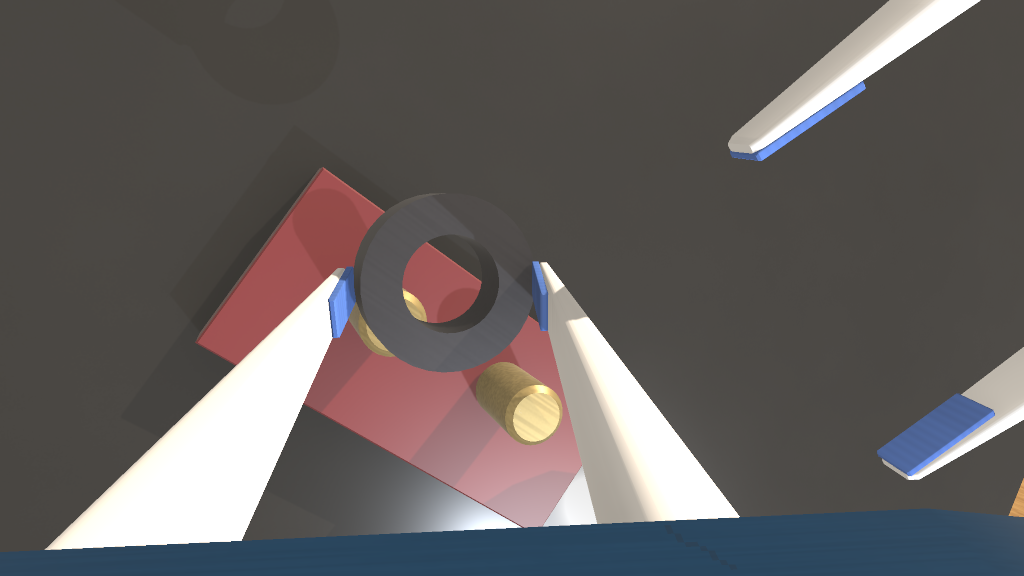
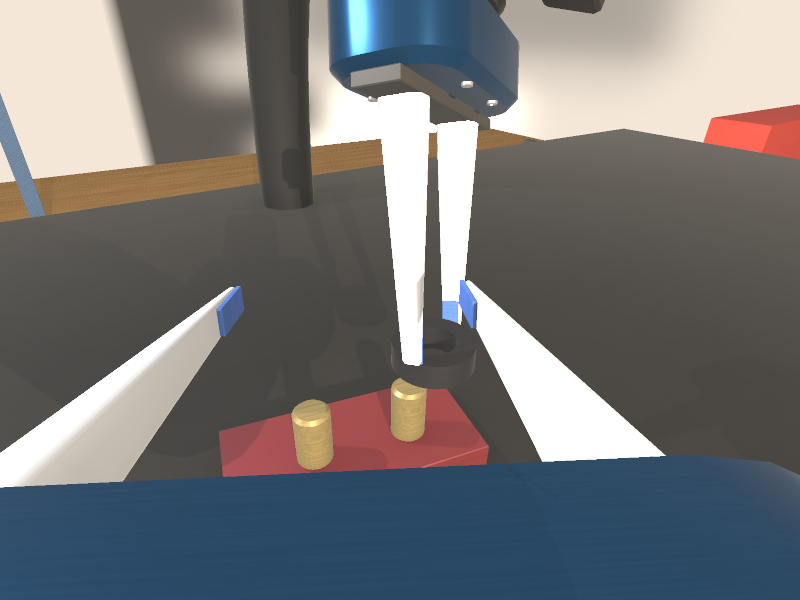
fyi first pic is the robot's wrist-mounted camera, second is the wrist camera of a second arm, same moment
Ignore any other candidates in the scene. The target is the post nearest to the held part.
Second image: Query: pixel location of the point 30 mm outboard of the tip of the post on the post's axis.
(410, 341)
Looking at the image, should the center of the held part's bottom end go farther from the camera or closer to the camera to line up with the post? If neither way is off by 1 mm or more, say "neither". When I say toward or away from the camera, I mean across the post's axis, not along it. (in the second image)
Farther
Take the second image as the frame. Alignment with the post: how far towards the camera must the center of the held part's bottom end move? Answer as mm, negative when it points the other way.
-13.4
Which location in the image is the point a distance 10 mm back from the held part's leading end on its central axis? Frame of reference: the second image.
(433, 346)
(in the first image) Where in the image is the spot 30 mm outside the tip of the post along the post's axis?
(416, 346)
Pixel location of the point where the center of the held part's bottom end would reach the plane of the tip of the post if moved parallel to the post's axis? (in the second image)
(429, 402)
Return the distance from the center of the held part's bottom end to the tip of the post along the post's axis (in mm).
27.5
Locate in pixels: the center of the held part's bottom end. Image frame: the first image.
(438, 277)
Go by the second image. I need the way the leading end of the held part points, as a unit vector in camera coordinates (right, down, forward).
[-0.02, 0.87, 0.50]
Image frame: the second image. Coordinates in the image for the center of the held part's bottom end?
(432, 362)
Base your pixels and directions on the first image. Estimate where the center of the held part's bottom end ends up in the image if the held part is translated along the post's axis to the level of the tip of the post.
(415, 266)
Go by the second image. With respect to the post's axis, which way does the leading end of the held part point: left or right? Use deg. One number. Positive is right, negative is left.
0
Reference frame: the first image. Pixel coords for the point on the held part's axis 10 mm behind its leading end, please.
(448, 282)
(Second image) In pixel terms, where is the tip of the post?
(409, 385)
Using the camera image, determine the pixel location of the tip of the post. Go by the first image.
(394, 324)
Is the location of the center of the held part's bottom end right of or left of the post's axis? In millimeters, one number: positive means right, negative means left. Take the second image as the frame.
11.9
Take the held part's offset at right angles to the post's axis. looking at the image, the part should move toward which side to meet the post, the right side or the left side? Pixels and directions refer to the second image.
the left side
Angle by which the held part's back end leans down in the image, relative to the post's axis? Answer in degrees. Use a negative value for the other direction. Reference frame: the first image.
0
